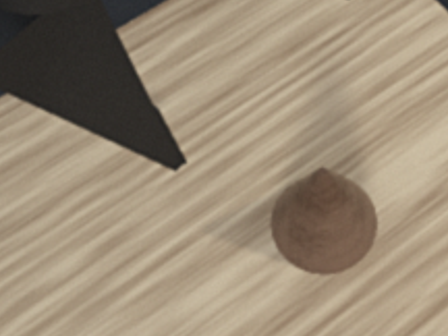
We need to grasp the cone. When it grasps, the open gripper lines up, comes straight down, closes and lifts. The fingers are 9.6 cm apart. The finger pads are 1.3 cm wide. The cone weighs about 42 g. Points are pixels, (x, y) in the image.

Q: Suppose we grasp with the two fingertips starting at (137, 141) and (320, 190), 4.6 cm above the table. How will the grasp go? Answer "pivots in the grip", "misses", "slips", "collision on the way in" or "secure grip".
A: collision on the way in
